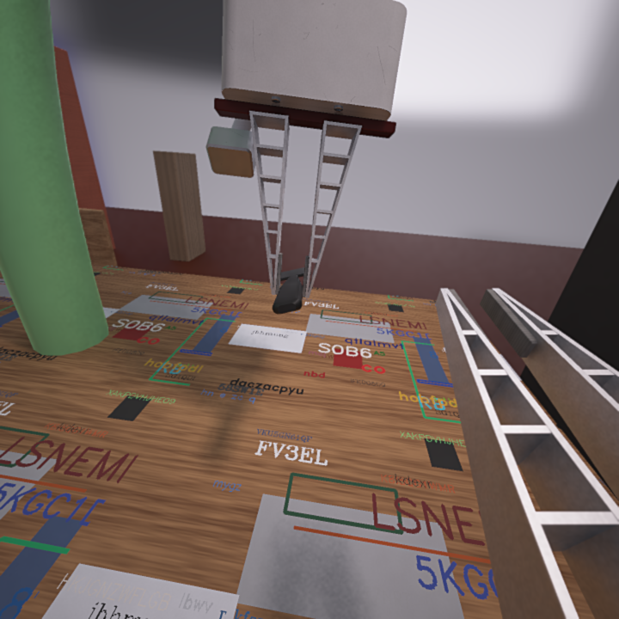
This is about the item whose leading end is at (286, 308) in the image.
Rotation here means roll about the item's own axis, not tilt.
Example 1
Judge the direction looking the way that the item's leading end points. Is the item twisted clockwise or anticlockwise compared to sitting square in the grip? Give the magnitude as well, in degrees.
clockwise, 18°
